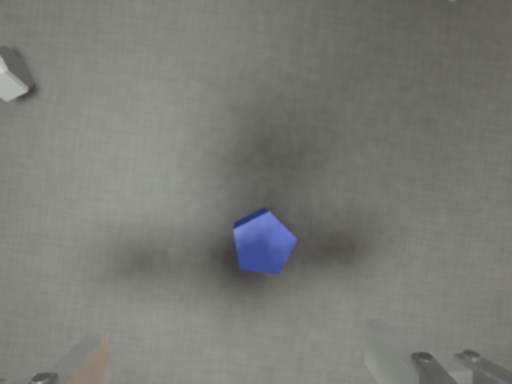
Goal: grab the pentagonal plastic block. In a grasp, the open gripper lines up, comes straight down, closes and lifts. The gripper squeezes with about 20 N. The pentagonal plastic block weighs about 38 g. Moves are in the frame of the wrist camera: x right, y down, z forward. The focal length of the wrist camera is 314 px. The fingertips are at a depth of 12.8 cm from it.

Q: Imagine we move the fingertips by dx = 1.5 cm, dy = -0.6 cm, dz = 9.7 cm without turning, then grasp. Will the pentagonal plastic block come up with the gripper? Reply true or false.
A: true
